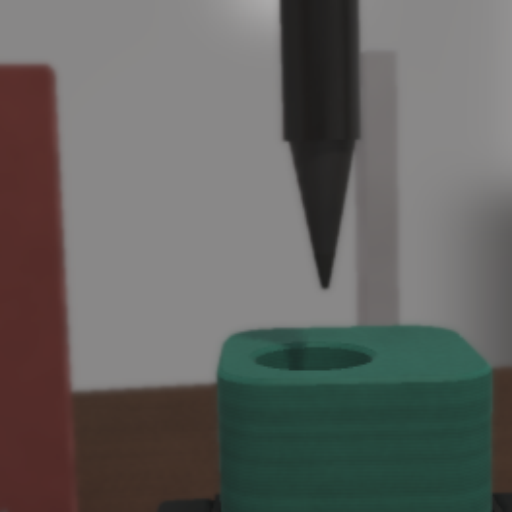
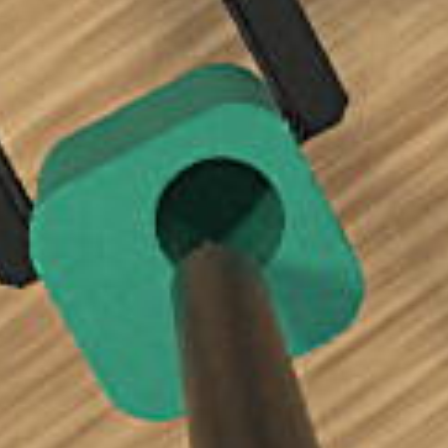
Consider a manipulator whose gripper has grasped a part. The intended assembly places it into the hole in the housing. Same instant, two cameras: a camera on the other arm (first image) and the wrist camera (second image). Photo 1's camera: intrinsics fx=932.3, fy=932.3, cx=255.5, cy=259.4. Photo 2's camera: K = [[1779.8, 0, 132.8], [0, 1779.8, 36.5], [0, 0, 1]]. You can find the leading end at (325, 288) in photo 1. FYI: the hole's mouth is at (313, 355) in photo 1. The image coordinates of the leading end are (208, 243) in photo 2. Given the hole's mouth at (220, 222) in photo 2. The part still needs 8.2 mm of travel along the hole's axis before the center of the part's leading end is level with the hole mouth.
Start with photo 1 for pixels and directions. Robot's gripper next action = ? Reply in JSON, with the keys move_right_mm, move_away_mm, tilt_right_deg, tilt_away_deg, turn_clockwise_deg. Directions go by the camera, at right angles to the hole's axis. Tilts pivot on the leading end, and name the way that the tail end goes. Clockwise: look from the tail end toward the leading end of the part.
{"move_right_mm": -1.6, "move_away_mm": 0.7, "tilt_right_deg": 0, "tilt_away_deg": 0, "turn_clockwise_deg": 0}
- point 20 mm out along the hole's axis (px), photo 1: (309, 188)
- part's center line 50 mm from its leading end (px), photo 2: (246, 414)
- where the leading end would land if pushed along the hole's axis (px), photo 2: (203, 223)
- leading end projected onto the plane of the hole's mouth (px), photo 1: (326, 356)
